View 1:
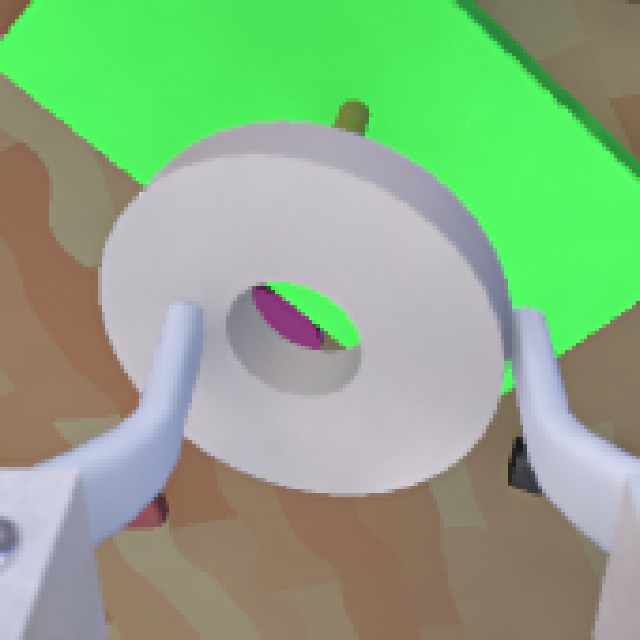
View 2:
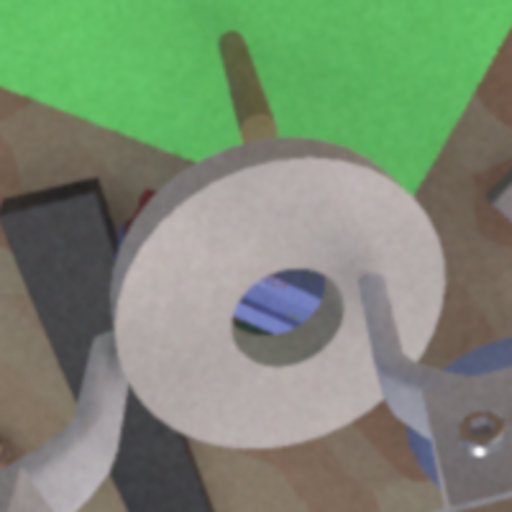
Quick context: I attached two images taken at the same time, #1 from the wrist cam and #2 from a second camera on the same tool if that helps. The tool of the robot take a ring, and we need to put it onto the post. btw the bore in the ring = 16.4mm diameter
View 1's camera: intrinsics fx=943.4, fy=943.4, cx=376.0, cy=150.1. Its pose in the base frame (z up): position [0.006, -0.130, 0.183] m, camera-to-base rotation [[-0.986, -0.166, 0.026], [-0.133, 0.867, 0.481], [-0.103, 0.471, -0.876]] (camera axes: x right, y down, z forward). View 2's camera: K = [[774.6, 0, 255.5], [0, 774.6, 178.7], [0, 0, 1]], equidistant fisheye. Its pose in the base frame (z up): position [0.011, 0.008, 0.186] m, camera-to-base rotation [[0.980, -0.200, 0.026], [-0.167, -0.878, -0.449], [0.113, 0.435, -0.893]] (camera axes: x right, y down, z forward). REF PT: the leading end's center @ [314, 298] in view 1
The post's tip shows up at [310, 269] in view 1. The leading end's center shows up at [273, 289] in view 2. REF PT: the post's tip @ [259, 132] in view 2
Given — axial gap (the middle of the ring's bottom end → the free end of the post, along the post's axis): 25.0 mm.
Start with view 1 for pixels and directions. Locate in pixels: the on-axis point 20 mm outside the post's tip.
[285, 356]

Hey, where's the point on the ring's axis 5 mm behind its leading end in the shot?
[301, 323]

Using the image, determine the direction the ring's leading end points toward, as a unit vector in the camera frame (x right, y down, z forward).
[0.24, -0.46, 0.85]

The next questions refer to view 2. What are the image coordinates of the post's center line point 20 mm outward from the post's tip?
[275, 185]

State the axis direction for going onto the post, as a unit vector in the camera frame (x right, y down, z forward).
[-0.11, -0.44, 0.89]

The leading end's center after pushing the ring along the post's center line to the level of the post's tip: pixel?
[254, 210]

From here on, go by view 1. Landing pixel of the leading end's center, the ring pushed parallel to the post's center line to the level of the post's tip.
[342, 193]

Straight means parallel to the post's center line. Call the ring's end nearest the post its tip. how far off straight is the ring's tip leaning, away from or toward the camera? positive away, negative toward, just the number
-2°

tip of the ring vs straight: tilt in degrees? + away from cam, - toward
-2°

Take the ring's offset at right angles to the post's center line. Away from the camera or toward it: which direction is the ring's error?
Toward the camera.

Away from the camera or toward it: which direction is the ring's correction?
Away from the camera.

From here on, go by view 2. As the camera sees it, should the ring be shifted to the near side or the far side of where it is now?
the near side

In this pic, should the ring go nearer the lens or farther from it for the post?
Nearer
